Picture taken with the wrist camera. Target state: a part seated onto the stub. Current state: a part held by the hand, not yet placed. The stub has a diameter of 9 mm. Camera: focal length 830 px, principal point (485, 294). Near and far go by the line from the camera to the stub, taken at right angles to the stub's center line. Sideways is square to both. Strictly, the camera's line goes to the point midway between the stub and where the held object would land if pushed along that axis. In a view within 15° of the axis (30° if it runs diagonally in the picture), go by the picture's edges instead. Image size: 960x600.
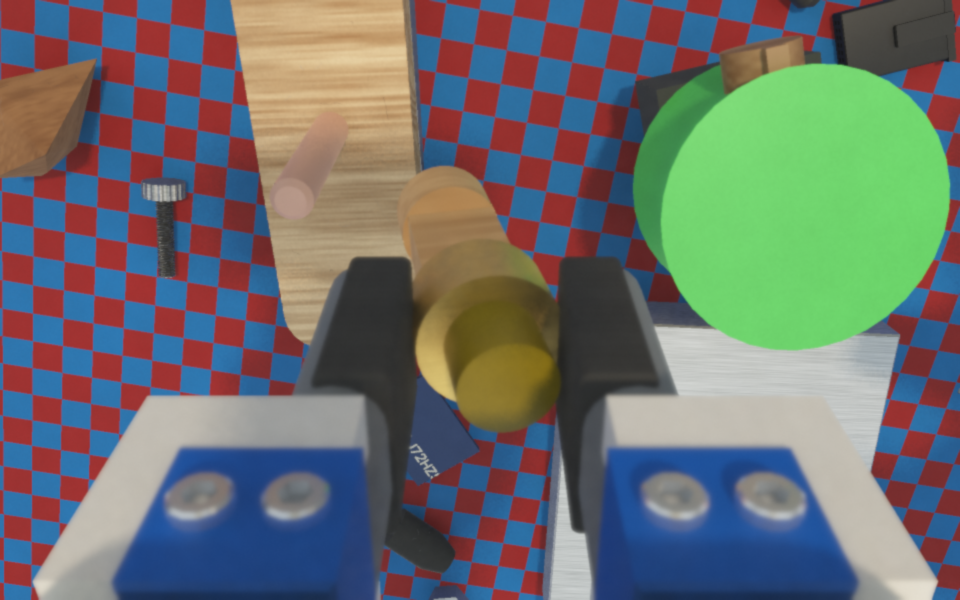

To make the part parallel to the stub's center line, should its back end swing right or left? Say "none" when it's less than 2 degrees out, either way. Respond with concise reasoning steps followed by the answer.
Leading end at (442, 209)
50 mm back along its center line: (490, 339)
If it were straight, that would be at (426, 338)
The difference has a component of 59.9 px right
At about 6.74 px/mm, that's 59.9 / 6.74 = 8.9 mm
Its back end leans asin(8.9 / 50) = 10° that way, so its leading end points left
Answer: left
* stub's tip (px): (290, 201)
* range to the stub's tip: 17.3 cm
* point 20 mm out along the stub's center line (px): (267, 242)
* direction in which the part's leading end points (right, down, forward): [-0.19, -0.47, 0.86]
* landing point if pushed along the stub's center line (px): (443, 203)
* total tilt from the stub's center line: 11 degrees
